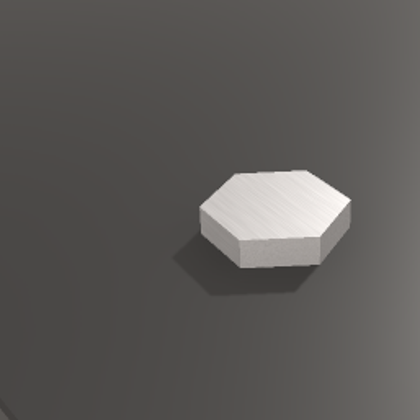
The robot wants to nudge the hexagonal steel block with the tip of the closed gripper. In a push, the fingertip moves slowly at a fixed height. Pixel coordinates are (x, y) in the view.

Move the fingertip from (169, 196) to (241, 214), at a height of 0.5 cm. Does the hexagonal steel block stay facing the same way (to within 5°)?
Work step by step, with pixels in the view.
In the view, it goes mostly right.
The center of mass is at (275, 216). Projected to the push's height, it's at (275, 221).
The push's line passes through the center of mass.
Pushing right, through the center of mass, slides it with almost no turn.
Answer: Yes.
